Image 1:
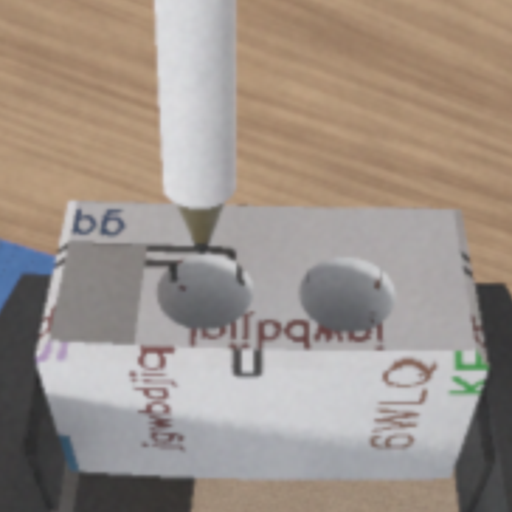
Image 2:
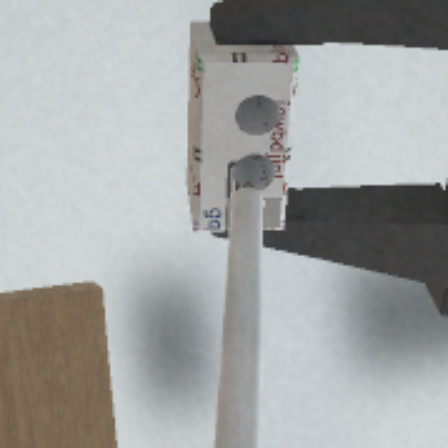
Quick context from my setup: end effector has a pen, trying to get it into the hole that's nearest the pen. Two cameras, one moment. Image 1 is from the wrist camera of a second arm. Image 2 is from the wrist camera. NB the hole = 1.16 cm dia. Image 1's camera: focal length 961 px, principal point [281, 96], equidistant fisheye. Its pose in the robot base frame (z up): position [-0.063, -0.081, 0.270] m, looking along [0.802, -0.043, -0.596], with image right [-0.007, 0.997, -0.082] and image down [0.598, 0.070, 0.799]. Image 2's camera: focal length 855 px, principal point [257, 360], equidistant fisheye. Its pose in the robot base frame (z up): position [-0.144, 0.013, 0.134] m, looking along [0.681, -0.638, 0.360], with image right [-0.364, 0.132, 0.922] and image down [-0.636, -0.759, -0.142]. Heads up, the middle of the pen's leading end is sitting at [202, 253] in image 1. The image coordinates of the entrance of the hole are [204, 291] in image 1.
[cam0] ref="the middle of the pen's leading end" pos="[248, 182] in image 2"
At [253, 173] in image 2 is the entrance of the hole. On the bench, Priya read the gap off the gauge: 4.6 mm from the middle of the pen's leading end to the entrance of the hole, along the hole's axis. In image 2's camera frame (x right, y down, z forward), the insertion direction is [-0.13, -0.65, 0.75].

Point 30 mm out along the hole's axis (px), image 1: [196, 97]
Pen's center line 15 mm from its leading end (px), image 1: [198, 147]
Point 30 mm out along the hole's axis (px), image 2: [270, 232]
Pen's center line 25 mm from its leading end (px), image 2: [246, 232]
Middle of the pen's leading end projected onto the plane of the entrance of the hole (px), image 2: [246, 174]
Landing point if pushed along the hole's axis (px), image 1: [203, 278]

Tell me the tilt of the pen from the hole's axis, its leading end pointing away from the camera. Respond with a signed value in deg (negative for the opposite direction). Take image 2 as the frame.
2

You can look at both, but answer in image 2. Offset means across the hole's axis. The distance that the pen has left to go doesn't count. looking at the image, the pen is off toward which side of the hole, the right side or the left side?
the left side

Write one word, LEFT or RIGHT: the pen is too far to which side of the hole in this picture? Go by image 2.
LEFT

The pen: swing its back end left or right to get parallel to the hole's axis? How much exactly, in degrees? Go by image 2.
8° right

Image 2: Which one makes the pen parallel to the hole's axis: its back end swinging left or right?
Right
